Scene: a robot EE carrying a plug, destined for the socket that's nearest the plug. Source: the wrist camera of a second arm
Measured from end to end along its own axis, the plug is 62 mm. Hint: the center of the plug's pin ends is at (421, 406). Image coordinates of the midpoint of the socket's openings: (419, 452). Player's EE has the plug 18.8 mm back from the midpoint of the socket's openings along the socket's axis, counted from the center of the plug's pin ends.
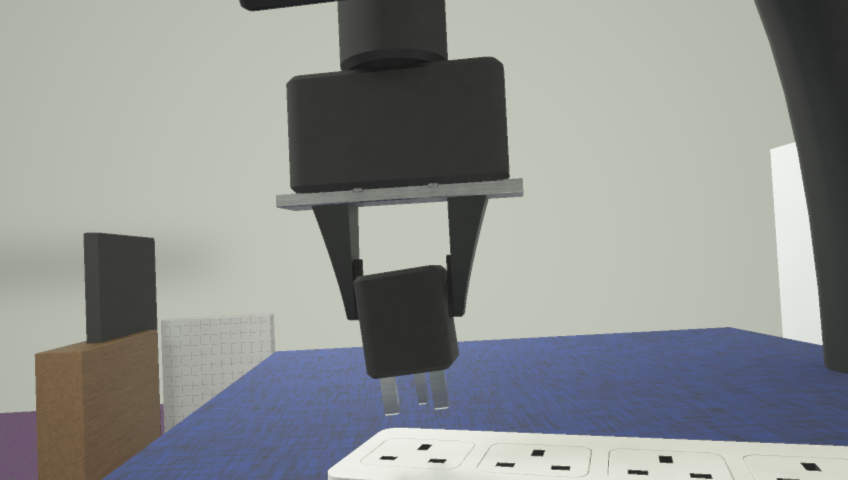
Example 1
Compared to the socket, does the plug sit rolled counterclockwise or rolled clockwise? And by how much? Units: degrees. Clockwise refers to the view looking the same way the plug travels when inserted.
counterclockwise, 8°

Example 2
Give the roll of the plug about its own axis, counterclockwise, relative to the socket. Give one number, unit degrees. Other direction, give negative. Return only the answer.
8

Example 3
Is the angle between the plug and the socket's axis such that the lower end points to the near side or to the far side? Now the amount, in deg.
near side, 2°

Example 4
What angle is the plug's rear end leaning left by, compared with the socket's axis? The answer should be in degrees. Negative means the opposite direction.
6

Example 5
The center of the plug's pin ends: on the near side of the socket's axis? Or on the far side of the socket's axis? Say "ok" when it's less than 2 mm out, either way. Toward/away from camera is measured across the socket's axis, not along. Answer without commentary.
far side

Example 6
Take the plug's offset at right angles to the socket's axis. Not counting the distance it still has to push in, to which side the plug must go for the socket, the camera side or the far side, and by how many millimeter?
To the camera side, 5.6 mm.

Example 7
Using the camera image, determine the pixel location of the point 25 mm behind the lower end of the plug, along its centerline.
(412, 350)

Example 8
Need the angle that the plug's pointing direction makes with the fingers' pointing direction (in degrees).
6°

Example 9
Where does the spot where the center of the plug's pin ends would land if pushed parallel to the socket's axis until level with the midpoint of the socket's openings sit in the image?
(423, 448)

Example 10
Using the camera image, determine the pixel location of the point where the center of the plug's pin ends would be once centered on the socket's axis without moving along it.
(417, 409)
